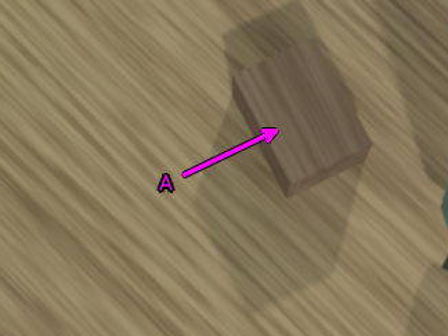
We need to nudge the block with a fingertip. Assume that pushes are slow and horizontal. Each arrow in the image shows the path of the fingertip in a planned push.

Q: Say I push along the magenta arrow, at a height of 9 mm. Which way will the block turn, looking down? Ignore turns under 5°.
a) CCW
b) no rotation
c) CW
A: b
